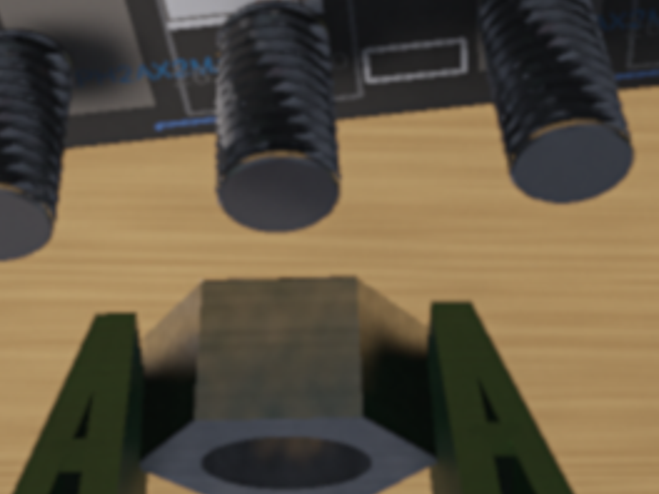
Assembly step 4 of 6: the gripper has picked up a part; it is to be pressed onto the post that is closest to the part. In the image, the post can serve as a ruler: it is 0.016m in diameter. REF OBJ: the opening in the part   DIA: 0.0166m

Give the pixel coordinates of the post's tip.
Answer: (279,198)
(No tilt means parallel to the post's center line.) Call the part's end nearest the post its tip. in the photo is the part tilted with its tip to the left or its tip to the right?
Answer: right
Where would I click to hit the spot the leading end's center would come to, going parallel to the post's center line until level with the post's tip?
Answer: (280,145)
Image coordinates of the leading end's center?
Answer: (286,329)
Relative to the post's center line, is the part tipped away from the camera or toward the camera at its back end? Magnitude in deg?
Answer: Away, 9°
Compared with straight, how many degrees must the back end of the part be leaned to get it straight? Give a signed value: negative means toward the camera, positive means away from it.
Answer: -9°
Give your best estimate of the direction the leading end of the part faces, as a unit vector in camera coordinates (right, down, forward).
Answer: [-0.01, -0.79, 0.61]
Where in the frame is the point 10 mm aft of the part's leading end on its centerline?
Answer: (286,427)
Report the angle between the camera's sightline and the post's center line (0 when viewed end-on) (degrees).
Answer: 52°
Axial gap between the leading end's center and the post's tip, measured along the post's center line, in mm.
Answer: 25 mm
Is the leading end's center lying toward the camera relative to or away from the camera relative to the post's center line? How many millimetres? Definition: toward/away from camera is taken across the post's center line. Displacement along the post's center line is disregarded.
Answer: Toward, 10 mm
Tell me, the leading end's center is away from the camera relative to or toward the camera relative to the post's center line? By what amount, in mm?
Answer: Toward, 10 mm
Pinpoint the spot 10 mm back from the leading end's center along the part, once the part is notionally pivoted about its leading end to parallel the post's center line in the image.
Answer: (290,420)
